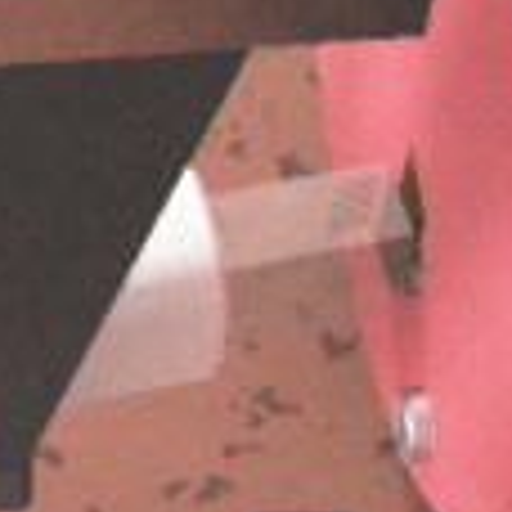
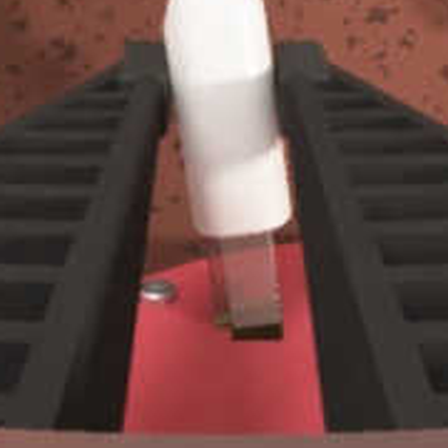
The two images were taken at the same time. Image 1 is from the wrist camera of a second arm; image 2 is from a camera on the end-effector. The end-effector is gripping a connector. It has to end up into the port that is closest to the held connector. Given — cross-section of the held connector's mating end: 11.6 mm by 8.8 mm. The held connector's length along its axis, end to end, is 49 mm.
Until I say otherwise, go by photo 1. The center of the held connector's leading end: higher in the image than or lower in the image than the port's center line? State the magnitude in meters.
0.001 m lower

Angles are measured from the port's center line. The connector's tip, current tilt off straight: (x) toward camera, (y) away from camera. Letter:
y

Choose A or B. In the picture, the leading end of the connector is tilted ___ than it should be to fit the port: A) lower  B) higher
B

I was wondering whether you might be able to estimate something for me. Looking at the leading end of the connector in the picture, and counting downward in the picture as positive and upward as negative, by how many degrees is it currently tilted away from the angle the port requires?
-7.0°

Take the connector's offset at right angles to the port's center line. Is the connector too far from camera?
Yes

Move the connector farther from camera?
No

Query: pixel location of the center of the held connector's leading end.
(393, 234)

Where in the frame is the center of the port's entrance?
(407, 220)

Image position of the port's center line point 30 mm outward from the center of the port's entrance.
(17, 247)

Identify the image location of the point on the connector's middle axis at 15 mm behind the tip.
(205, 271)

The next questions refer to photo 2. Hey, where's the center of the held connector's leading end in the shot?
(256, 307)

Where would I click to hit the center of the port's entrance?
(256, 319)

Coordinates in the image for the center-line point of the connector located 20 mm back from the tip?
(237, 177)

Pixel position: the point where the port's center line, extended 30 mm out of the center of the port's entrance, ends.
(259, 117)

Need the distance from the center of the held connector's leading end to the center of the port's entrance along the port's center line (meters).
0.001

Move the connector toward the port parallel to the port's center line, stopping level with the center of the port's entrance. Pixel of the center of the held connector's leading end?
(256, 312)

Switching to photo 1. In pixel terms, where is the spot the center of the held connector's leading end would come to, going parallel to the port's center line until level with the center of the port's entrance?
(404, 234)
